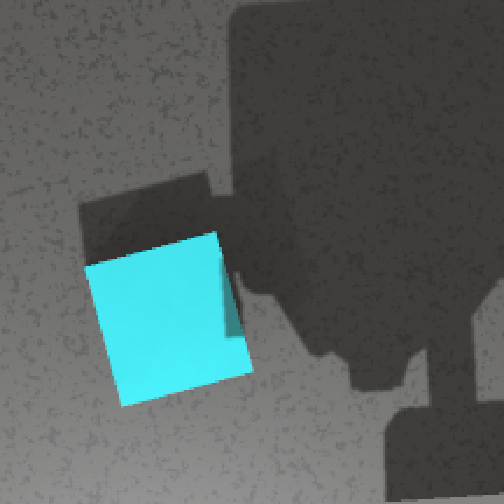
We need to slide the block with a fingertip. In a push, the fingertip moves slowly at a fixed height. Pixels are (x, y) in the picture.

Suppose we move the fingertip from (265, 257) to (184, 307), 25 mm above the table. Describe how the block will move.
It slides along with almost no turn.
